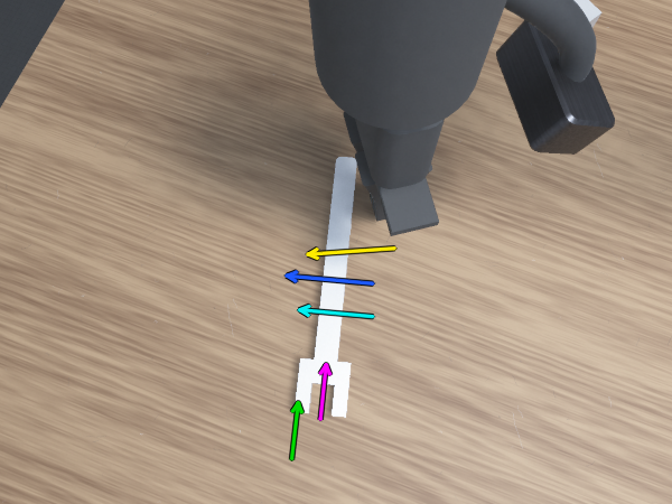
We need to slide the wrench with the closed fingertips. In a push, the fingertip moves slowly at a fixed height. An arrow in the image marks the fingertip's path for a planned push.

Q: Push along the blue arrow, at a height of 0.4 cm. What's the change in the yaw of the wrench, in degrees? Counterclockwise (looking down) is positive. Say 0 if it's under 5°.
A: 20

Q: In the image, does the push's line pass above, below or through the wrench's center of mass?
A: Above it
